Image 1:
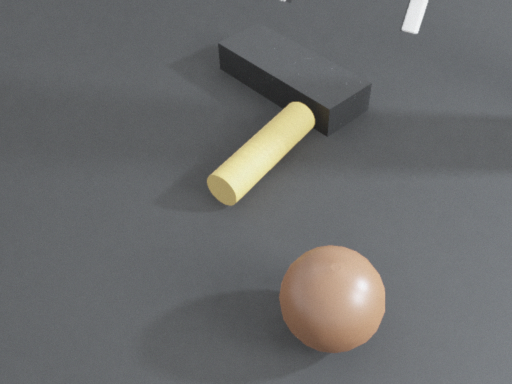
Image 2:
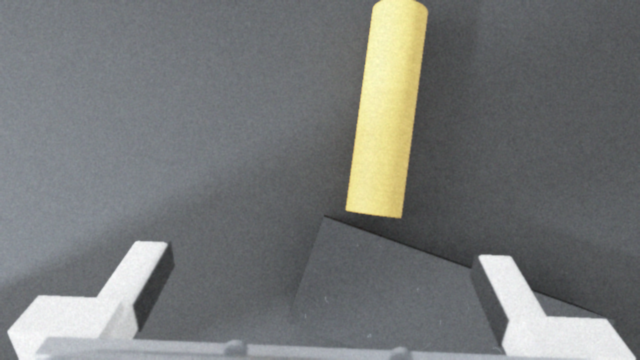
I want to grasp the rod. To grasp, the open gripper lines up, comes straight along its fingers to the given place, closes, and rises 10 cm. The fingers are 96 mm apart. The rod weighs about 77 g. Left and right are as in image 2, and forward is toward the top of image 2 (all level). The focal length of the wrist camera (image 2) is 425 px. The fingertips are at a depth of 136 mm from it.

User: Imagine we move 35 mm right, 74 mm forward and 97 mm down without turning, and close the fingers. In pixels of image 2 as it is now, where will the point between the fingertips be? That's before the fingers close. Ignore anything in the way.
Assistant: (386, 100)

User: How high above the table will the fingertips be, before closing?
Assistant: 20 mm

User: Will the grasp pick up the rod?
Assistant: Yes
